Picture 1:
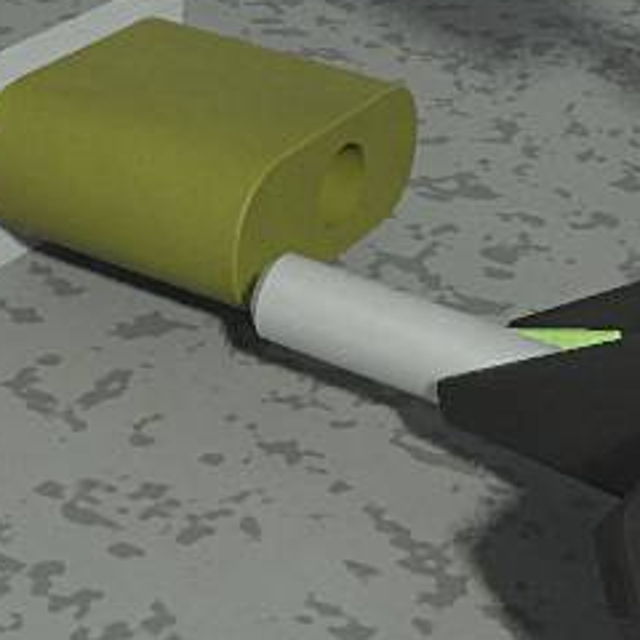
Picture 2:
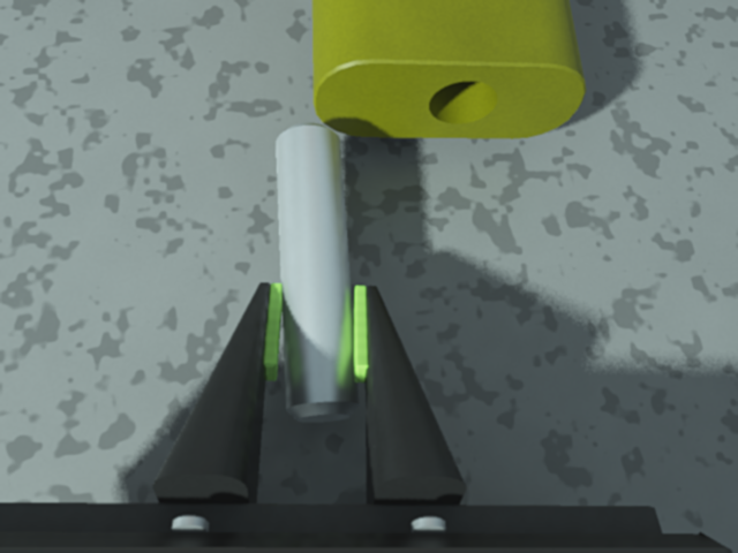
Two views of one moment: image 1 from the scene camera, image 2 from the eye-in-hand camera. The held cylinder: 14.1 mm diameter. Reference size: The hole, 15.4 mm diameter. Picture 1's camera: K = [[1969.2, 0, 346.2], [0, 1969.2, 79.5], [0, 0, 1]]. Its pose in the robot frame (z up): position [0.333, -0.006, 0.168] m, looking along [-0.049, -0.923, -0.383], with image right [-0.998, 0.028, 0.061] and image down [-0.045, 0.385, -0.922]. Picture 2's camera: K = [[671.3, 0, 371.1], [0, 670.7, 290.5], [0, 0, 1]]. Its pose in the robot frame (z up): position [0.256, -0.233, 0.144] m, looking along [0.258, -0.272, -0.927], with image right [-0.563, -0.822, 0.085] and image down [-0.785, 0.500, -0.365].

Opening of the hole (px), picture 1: (342, 185)
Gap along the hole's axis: 7 mm
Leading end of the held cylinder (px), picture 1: (267, 291)
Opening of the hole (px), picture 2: (463, 103)
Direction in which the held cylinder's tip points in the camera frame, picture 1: [-0.88, -0.27, 0.40]
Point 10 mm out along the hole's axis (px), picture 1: (393, 201)
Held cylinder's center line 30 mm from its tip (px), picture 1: (438, 354)
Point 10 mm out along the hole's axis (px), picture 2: (467, 141)
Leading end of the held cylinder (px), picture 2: (307, 135)
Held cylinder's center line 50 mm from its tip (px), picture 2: (320, 357)
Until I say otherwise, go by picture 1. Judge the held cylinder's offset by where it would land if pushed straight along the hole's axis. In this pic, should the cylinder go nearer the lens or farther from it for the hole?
Farther
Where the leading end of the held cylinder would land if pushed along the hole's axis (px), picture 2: (307, 109)
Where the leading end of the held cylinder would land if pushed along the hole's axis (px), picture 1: (230, 278)
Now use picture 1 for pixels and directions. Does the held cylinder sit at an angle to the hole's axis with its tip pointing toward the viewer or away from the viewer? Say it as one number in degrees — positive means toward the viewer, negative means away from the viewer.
3
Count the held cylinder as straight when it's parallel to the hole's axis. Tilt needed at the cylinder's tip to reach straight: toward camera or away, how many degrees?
Away, 3°
